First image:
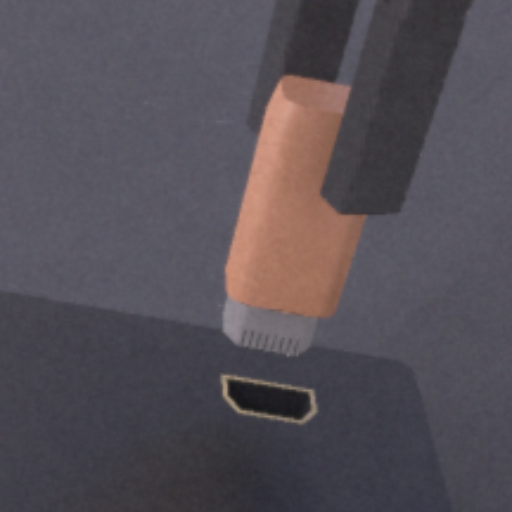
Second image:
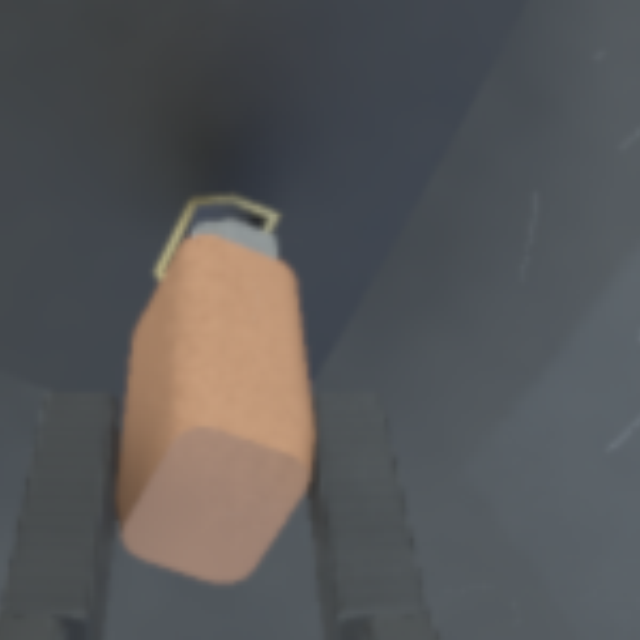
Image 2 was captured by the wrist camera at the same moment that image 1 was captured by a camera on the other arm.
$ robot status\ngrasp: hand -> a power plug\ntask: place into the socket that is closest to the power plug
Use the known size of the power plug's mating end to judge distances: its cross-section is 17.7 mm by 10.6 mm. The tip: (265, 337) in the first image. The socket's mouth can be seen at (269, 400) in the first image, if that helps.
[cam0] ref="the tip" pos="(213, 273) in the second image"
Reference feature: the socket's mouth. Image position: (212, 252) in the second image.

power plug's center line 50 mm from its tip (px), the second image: (213, 498)
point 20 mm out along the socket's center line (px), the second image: (211, 318)
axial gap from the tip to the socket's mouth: 16 mm
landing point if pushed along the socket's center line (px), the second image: (213, 222)
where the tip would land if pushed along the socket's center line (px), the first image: (247, 401)

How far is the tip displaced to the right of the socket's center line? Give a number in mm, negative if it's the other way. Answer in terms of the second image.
0

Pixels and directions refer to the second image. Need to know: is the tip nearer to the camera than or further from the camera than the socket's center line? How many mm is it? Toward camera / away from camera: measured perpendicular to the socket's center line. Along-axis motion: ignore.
nearer, 5 mm

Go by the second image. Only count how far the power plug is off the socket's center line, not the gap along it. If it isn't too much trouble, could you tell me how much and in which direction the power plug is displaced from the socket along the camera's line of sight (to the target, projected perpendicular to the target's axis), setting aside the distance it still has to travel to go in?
5 mm toward the camera
